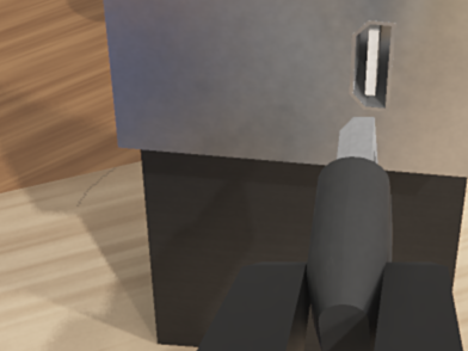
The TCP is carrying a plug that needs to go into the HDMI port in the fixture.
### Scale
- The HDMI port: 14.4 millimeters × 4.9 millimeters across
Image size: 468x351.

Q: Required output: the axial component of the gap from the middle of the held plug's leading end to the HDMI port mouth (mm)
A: 18.7

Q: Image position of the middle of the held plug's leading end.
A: [360, 158]

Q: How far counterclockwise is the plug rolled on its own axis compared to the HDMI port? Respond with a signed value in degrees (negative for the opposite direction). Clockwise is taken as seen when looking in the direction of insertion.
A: 6

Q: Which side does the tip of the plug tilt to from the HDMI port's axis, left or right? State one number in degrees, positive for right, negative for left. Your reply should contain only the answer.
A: -2

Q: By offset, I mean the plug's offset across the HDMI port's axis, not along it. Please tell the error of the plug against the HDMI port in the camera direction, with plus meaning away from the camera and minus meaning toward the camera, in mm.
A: +1.8 mm

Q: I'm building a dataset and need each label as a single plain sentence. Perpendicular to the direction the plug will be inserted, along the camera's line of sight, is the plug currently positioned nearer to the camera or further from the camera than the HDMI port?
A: It is positioned further from the camera.

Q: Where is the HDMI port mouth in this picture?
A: [371, 66]

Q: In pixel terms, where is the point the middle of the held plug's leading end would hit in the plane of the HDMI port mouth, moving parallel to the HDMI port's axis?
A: [372, 76]

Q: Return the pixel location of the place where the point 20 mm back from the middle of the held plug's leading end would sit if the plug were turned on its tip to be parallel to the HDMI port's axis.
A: [344, 269]

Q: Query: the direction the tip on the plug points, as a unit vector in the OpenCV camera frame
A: [-0.04, -0.57, 0.82]

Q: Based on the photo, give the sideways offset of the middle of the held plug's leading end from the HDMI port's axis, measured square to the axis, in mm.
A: 1.8

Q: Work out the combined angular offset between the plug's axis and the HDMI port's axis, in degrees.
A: 2
